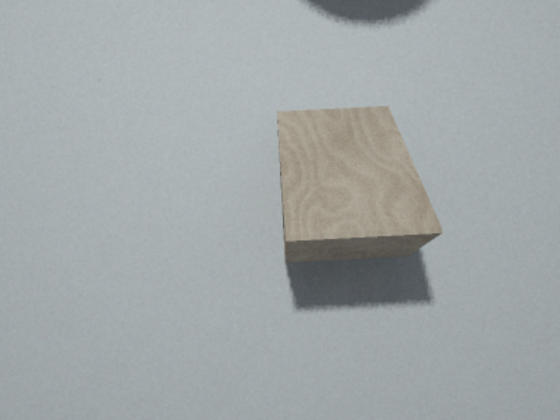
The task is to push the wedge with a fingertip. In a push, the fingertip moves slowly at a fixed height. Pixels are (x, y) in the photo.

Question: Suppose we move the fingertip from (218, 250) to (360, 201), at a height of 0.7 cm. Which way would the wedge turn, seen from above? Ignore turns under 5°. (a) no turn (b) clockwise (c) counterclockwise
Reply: c
